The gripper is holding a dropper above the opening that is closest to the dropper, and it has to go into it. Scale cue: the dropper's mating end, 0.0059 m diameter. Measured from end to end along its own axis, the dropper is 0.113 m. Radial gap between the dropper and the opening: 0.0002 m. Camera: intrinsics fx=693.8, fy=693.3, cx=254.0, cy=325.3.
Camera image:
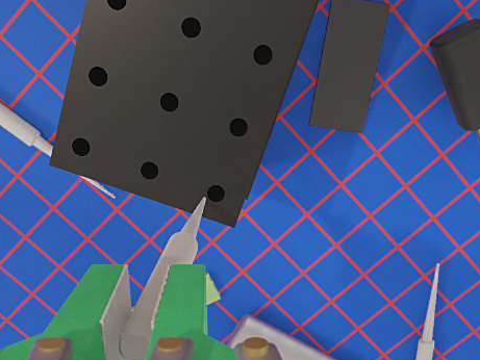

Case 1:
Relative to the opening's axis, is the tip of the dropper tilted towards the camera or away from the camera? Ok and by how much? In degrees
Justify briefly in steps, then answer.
If it were straight, the dropper would be seen about 17° from end-on
It's seen about 19° from end-on
Its rear end leans 19 - 17 = 2° away from the camera, so its tip points towards the camera
Final answer: Towards, 2°
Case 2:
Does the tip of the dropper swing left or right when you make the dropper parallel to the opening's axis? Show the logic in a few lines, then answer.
Tip at (204, 198)
50 mm back along its center line: (182, 247)
If it were straight, that would be at (193, 246)
The difference has a component of 10.9 px left
At about 3.36 px/mm, that's 10.9 / 3.36 = 3.2 mm
Its rear end leans asin(3.2 / 50) = 4° that way, so its tip points right
Final answer: Left
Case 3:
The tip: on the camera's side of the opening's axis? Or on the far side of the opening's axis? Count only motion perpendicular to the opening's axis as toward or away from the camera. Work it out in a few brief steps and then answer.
Tip at (204, 198), opening at (216, 193)
Gap along the axis ≈ 0.2 mm
Pushed straight in, it lands at (204, 198)
Its miss has a component of 7.1 px away from the camera
Scale that way ≈ 2.67 px/mm
Offset = 7.1 / 2.67 = 2.7 mm
Final answer: Far side
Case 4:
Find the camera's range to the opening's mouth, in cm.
25.7 cm
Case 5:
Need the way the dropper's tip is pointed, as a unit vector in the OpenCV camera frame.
[0.07, -0.45, 0.89]
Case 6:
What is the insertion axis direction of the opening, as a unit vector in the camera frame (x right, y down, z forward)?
[0.00, -0.45, 0.89]
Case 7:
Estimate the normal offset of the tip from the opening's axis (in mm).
4.6 mm
